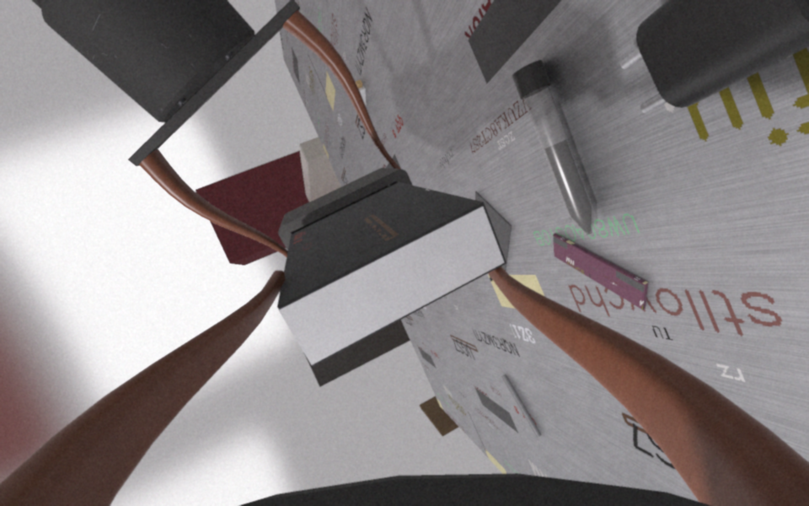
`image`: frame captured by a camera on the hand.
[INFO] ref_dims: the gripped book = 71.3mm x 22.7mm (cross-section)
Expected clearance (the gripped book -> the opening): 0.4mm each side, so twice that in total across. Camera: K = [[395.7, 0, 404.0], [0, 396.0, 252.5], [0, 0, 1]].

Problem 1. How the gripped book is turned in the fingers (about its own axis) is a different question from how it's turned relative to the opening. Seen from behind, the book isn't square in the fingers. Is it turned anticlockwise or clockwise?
anticlockwise

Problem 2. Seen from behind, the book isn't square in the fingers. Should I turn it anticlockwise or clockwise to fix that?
clockwise

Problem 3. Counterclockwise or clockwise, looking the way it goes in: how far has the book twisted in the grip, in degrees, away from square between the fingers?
counterclockwise, 22 degrees
